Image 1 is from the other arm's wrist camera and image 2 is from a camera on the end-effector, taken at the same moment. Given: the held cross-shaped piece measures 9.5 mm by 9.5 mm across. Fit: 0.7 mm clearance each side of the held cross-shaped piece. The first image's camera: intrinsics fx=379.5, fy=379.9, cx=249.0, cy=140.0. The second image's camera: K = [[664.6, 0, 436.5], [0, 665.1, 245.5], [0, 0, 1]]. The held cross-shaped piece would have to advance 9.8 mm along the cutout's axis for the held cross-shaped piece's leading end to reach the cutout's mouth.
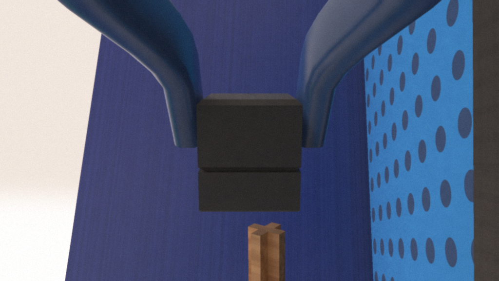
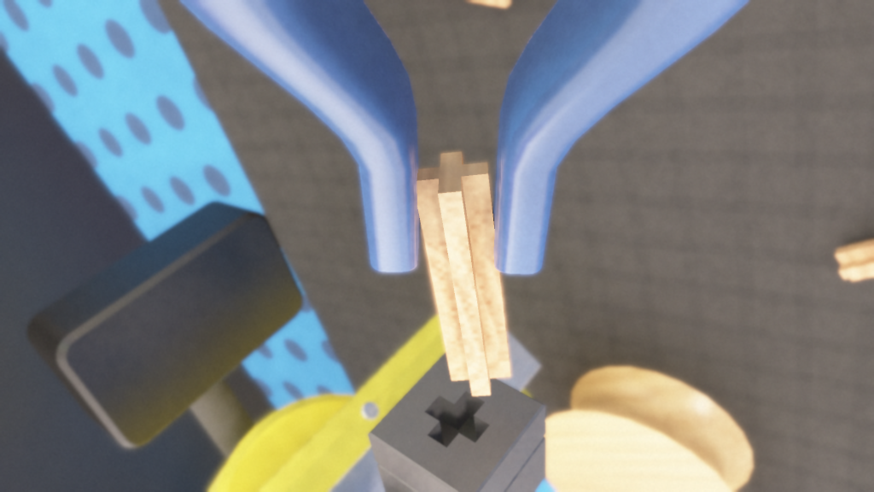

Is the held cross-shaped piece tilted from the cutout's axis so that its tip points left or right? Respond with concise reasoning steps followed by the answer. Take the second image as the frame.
Tip at (481, 371)
30 mm back along its center line: (458, 222)
If it were straight, that would be at (465, 226)
The difference has a component of 6.6 px left
At about 7.58 px/mm, that's 6.6 / 7.58 = 0.9 mm
Its back end leans asin(0.9 / 30) = 2° that way, so its tip points right
=> Right
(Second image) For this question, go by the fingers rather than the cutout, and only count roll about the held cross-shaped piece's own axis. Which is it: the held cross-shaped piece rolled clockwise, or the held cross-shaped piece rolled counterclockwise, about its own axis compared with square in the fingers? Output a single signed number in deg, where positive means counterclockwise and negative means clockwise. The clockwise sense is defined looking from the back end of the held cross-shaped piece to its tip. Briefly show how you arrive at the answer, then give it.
Across its tip, its midline runs from (451, 373) to (510, 370)
Square in the fingers, that would run from (451, 374) to (510, 369)
So it's rolled about 0°
=> 0
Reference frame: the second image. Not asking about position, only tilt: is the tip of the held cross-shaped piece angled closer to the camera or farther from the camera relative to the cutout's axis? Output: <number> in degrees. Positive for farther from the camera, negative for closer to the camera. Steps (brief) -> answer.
If it were straight, the held cross-shaped piece would be seen about 39° from end-on
It's seen about 41° from end-on
Its back end leans 41 - 39 = 2° farther from the camera, so its tip points closer to the camera
=> -2
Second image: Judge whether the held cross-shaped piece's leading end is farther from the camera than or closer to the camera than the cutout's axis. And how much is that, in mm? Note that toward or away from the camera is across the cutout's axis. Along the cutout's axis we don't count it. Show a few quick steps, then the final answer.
The second image: tip at (481, 371), cutout at (456, 418)
The first image: tip at (266, 228), cutout at (249, 195)
Let g be the gap along the axis, d the offset away from the second image's camera, and s the offset to the right in the second image
s ≈ 5.0 mm
In the second image it looks 6.5 mm out along the axis: 0.58 g + 0.82 d - 0.03 s = 6.5
In the first image it looks 8.3 mm out along the axis: 0.95 g + 0.22 d - 0.24 s = 8.3
Solving: g = 9.7 mm, d = 1.2 mm
=> 1.2 mm farther
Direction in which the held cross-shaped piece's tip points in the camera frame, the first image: [-0.01, -0.99, -0.14]
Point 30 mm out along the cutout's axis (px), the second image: (436, 291)
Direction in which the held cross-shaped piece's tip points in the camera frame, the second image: [0.14, 0.78, 0.61]
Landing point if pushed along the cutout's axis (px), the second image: (484, 408)
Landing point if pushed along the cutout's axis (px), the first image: (266, 192)
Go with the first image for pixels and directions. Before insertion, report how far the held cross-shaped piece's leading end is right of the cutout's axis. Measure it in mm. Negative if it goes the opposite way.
4.2
